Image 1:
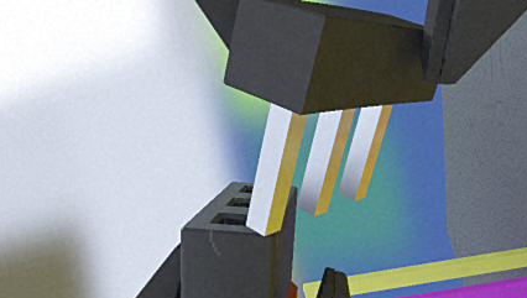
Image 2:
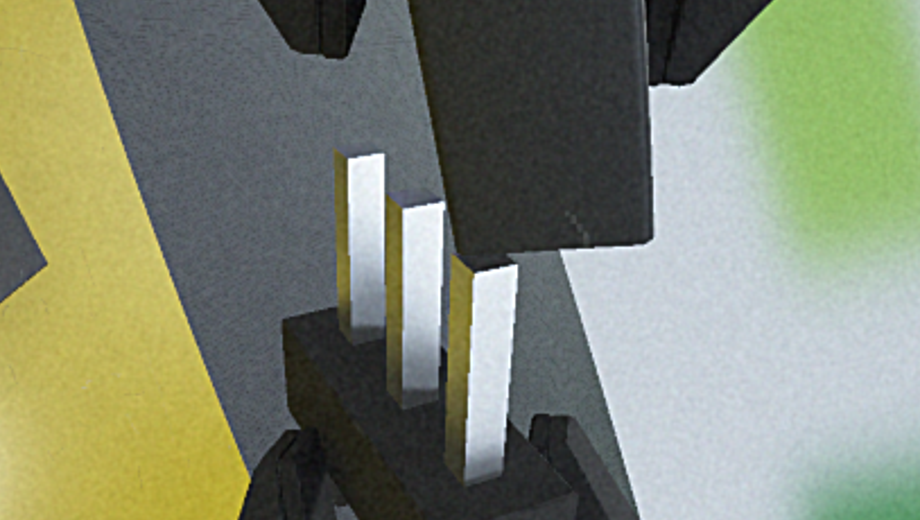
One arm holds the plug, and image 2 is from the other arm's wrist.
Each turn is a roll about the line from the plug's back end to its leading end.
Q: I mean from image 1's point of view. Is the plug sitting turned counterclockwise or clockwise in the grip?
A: Clockwise
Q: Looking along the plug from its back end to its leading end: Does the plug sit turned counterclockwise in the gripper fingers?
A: No
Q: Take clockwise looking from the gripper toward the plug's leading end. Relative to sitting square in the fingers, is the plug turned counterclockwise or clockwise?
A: Clockwise
